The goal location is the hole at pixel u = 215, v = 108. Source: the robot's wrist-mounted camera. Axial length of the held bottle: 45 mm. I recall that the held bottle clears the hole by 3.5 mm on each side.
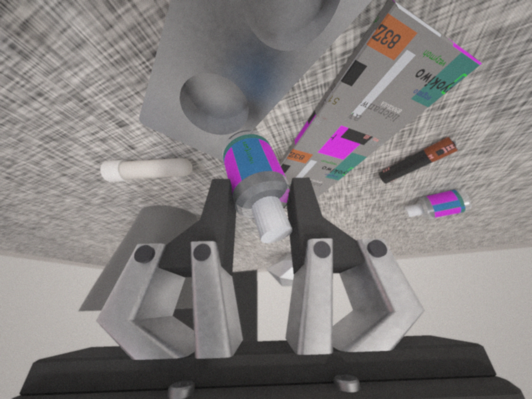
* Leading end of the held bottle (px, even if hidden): (245, 148)
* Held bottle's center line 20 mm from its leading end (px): (256, 180)
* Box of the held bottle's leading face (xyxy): [226, 131, 263, 163]
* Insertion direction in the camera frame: [-0.03, -0.87, 0.49]

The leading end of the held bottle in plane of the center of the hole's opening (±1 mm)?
No
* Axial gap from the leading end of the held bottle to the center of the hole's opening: 11.5 mm
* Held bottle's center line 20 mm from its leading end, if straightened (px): (243, 185)
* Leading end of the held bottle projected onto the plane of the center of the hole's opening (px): (245, 131)

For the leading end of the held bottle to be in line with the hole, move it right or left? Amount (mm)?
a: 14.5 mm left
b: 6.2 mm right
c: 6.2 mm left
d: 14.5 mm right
a

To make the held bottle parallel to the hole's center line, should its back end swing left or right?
Left

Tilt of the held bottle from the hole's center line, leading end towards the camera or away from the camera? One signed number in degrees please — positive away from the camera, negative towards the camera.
10

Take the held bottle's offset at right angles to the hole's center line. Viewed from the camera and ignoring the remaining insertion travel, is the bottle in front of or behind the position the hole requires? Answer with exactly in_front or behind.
behind

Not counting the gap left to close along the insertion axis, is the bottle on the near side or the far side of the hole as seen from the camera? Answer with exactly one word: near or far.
far
